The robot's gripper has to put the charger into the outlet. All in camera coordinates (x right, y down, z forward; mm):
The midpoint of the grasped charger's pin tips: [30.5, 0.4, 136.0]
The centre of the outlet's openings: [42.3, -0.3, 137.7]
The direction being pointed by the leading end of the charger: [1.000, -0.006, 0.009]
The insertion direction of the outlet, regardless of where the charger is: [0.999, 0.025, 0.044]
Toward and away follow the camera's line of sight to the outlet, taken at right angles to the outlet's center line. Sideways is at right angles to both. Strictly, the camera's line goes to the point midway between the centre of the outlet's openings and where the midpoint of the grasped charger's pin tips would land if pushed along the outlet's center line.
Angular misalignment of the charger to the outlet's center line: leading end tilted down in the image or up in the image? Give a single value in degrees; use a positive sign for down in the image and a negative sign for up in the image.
-2

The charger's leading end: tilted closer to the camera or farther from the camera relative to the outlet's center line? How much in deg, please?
2 degrees closer

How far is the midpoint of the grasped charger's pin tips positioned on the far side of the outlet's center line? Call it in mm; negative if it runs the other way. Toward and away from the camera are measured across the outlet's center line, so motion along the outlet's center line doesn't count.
-1.1

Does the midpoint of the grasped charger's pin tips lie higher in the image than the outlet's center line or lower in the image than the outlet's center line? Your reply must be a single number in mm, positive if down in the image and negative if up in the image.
+1.0
